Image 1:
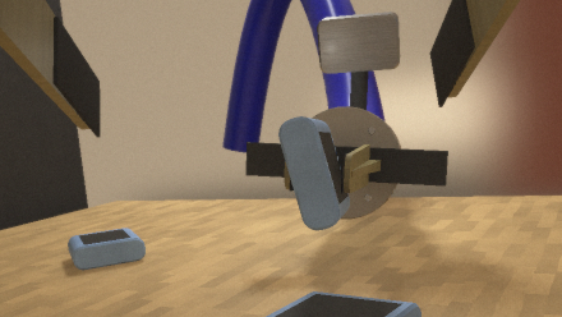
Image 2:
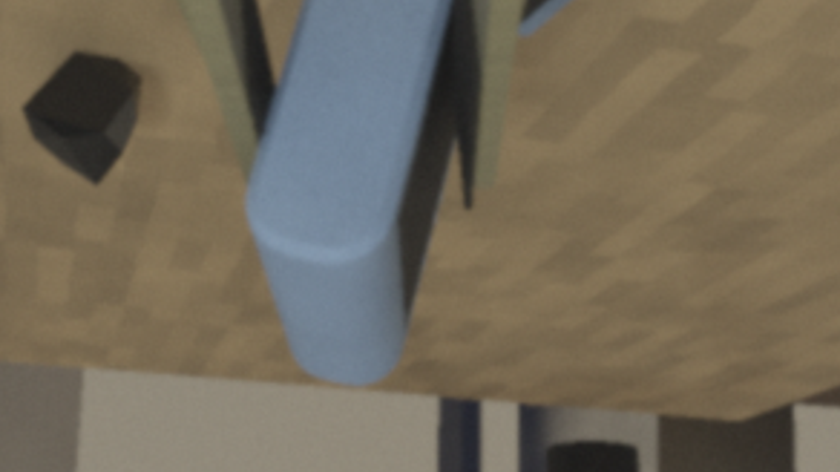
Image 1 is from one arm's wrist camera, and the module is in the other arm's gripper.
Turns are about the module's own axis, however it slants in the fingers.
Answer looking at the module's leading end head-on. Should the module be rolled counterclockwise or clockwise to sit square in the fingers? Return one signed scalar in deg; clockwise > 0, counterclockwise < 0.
19
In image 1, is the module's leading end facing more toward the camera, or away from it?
Toward
